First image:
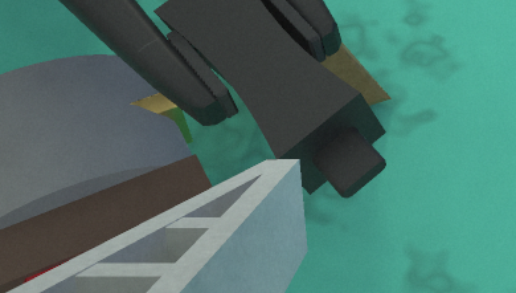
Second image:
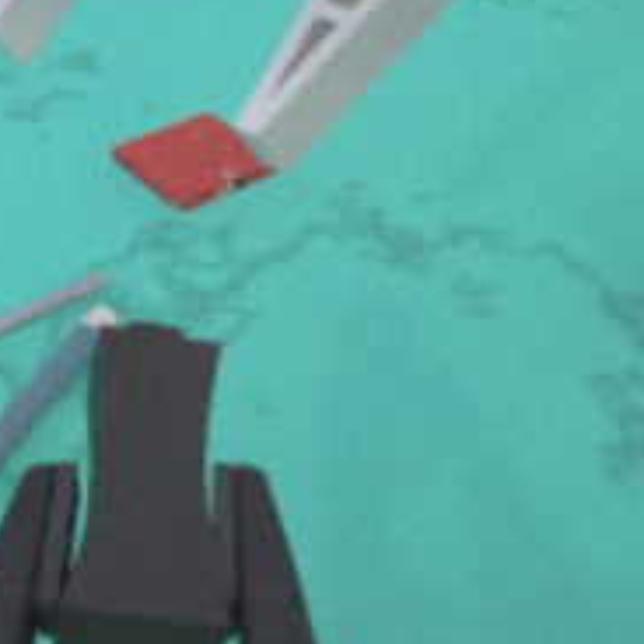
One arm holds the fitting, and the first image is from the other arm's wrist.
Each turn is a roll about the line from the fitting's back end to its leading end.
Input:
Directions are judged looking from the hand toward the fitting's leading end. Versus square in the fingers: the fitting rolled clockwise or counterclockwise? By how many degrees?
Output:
Clockwise, 10.9 deg
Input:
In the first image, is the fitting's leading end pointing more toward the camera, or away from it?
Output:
Toward
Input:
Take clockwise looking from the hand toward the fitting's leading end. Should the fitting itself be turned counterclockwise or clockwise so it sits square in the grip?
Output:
Counterclockwise
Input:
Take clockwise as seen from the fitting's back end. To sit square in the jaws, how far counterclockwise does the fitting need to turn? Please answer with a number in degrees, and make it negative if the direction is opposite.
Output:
+10.9
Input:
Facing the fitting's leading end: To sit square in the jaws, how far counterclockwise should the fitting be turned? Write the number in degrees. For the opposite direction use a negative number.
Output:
-10.9
